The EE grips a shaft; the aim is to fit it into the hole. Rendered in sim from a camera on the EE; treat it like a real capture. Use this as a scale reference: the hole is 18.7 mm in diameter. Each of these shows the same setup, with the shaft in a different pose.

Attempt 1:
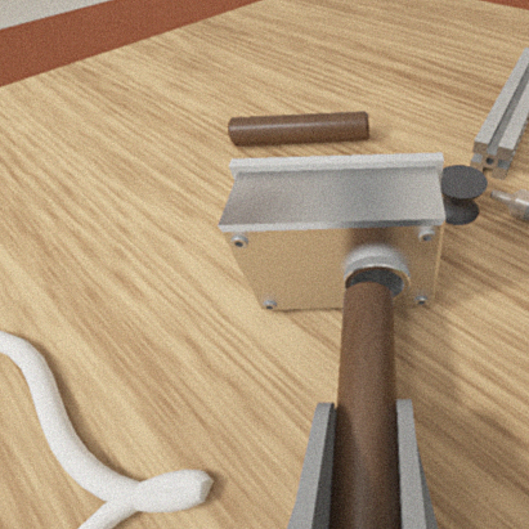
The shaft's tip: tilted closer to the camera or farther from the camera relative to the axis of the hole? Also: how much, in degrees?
0°

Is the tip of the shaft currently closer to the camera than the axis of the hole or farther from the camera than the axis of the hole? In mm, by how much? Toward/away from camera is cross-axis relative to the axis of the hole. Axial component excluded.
farther, 3 mm

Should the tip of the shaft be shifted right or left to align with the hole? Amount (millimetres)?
right, 3 mm
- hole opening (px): (377, 285)
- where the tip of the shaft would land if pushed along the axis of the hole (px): (368, 290)

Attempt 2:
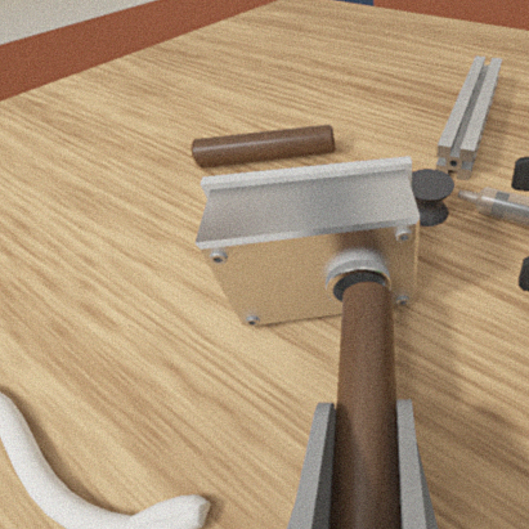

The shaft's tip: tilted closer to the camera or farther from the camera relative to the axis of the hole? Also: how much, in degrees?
closer, 2°

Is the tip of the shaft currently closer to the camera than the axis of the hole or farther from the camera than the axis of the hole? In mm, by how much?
0 mm

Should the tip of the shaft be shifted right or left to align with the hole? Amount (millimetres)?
left, 3 mm
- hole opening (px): (359, 289)
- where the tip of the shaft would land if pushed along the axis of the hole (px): (367, 288)

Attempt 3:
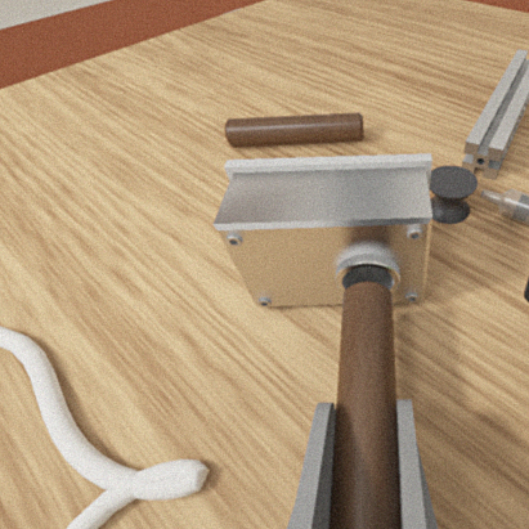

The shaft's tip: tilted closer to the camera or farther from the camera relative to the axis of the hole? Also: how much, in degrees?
0°

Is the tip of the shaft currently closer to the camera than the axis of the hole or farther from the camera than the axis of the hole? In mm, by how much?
0 mm

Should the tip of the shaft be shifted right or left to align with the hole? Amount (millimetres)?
0 mm
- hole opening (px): (367, 282)
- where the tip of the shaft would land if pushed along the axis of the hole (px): (367, 282)

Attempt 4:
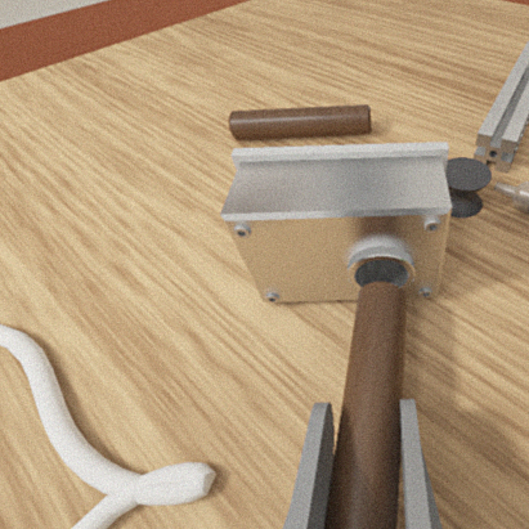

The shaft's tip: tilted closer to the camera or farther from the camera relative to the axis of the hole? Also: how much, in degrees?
0°

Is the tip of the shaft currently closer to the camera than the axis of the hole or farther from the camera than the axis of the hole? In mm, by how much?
farther, 6 mm

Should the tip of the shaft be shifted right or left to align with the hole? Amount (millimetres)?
0 mm
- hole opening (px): (381, 276)
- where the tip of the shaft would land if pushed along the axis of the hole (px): (383, 286)

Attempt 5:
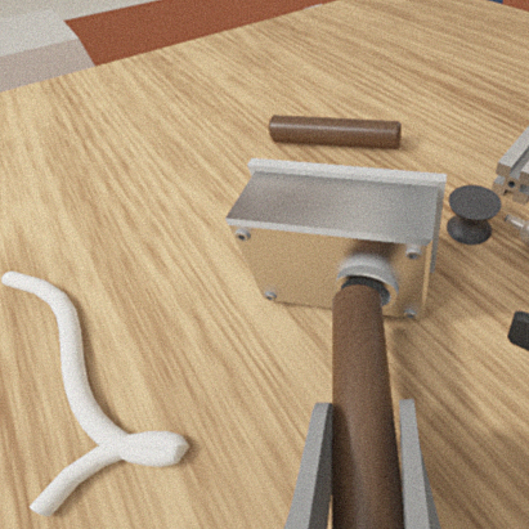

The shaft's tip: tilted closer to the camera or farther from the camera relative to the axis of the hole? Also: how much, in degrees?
farther, 6°

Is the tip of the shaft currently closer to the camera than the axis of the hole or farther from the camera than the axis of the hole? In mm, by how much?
closer, 1 mm

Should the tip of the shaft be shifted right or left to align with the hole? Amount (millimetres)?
right, 3 mm
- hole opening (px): (365, 293)
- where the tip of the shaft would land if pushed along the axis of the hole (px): (358, 290)

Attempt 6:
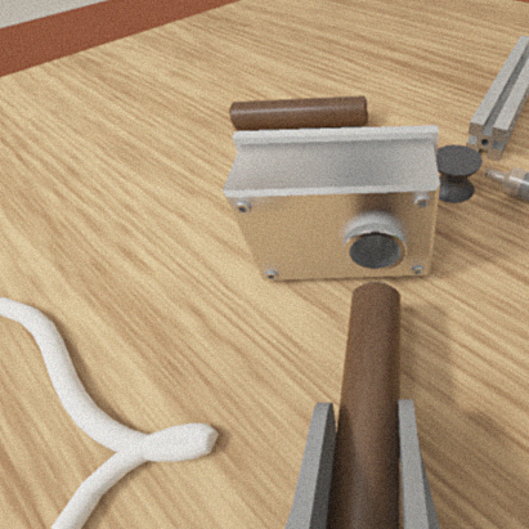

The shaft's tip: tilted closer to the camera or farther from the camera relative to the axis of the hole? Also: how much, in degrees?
0°

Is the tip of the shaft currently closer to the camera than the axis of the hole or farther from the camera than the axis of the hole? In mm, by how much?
farther, 6 mm

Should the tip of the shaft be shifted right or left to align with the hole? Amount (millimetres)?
left, 1 mm
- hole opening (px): (374, 253)
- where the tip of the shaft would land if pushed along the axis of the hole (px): (376, 264)
